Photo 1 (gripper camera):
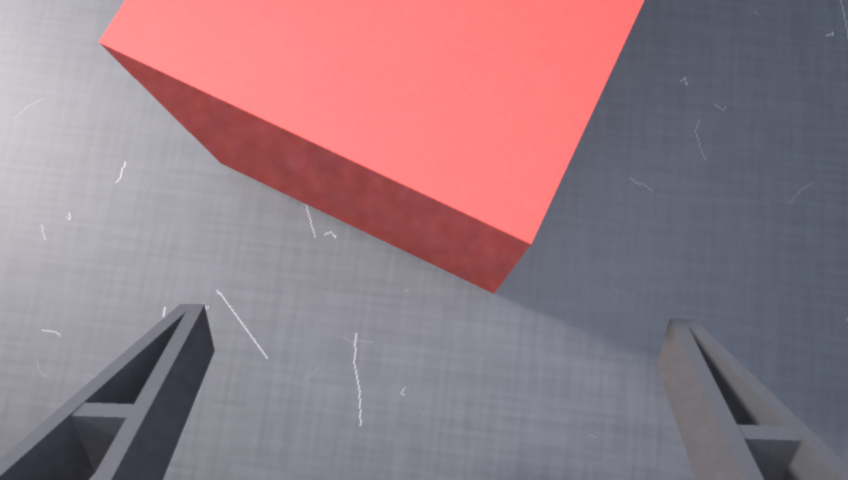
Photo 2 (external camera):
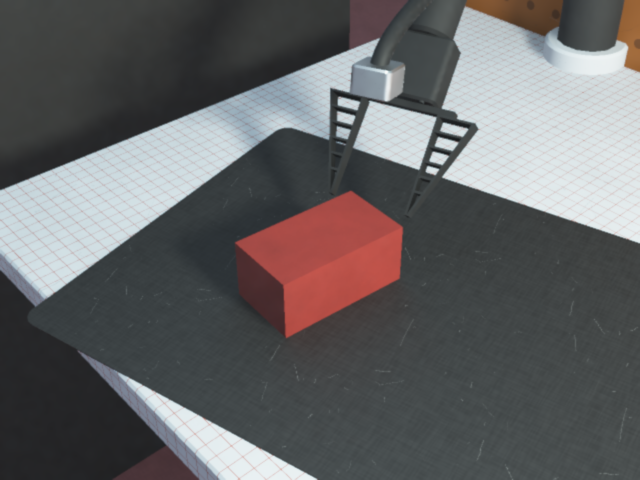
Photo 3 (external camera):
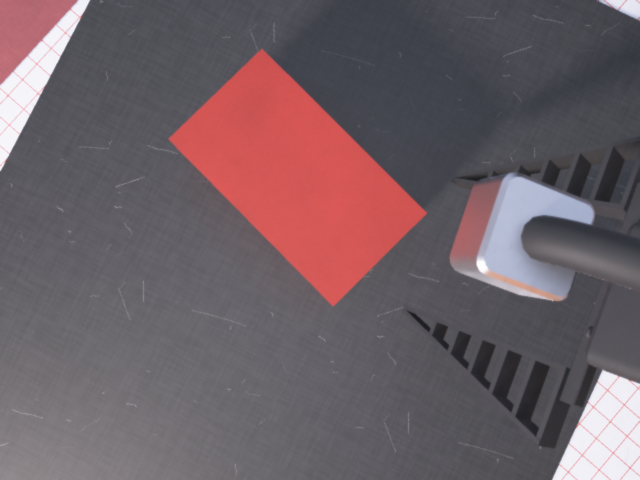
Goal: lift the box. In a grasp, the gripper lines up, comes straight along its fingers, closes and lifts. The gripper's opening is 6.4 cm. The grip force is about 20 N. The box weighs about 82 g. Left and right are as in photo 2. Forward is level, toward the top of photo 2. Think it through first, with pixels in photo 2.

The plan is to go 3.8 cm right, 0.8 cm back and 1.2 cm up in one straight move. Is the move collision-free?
Path of the gripper's tip: (368, 205) to (418, 198)
Height above the table: 3.3 cm to 4.5 cm
Nothing is in the way.
Answer: Yes.
